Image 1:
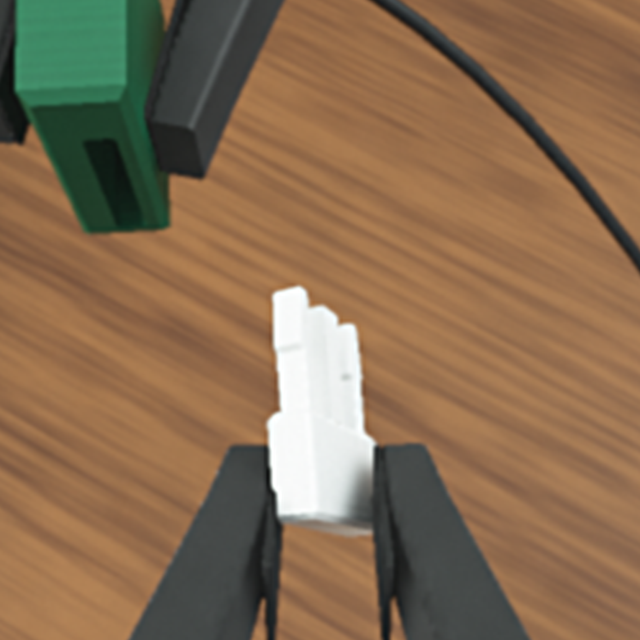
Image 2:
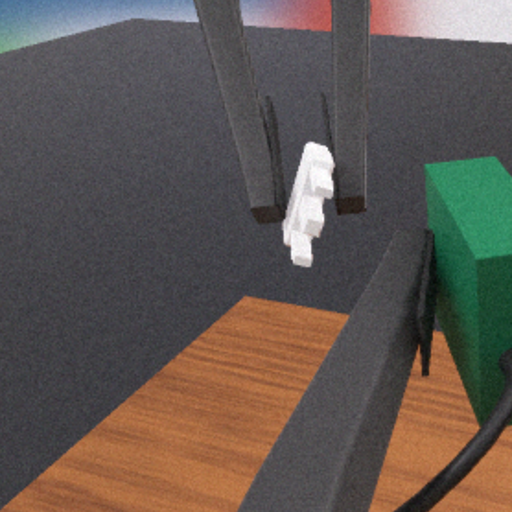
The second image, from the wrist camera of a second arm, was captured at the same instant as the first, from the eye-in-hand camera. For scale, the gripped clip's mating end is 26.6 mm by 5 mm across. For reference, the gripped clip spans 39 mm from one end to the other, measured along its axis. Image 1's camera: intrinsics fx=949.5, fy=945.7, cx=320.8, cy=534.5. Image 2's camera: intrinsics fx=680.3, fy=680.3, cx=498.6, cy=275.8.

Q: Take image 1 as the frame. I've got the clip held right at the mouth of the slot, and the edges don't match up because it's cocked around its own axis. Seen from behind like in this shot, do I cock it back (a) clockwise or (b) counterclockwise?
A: a
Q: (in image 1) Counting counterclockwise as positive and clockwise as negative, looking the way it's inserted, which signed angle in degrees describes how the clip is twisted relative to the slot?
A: 24°
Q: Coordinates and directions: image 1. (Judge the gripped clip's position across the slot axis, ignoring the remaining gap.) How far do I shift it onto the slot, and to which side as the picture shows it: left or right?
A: 34.7 mm to the left
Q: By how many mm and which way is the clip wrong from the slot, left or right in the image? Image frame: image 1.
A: 34.7 mm right
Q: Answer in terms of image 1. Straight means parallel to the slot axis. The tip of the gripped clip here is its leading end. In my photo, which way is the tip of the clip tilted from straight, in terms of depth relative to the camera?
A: Toward the camera
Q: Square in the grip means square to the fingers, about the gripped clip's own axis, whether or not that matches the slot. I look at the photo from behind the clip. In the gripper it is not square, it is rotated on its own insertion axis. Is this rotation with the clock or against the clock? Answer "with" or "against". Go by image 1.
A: against
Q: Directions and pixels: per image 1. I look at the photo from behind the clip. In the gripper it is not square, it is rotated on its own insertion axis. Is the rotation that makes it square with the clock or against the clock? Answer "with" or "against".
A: with
